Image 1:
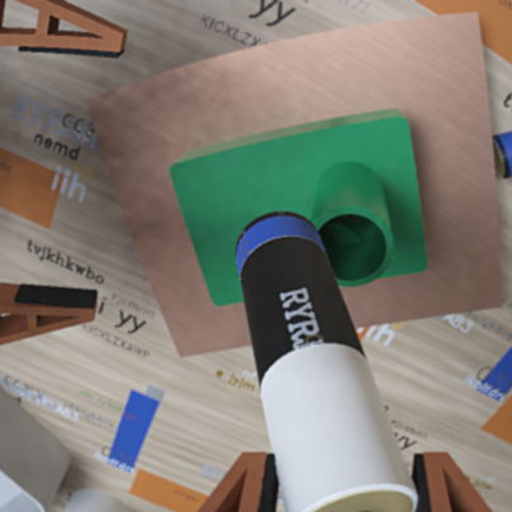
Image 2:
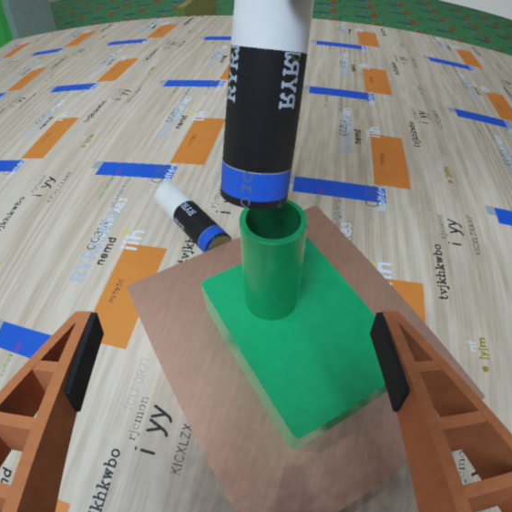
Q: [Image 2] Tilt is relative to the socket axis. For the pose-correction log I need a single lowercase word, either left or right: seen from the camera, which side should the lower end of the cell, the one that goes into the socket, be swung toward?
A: right
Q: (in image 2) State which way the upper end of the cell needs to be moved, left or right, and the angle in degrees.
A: Left, 7 degrees
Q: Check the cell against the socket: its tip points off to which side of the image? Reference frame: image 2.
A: Left
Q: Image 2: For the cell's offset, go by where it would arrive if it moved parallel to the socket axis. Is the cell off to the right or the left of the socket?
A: It's off to the left.
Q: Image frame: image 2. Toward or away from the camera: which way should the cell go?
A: Away from the camera
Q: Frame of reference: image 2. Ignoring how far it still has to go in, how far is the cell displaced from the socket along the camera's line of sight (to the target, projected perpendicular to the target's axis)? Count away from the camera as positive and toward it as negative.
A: -19.0 mm
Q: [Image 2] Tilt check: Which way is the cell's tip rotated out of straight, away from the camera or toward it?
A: The tip is rotated 18° toward the camera.
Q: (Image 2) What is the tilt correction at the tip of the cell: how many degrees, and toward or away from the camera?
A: 18° away from the camera
